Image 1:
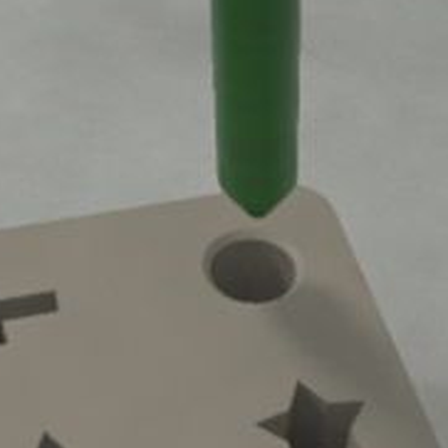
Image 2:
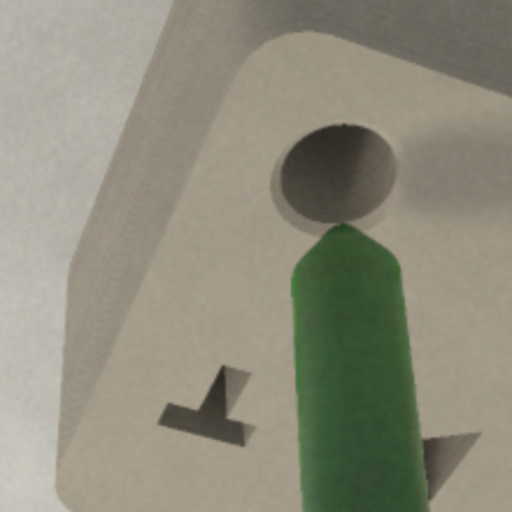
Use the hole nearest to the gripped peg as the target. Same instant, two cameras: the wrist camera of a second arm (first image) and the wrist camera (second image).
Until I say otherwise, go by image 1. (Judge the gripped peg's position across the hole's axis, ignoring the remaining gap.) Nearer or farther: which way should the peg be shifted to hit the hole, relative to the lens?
Nearer
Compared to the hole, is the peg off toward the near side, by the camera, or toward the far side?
Toward the far side, 1 mm.
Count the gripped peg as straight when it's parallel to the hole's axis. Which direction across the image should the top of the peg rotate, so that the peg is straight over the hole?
Right
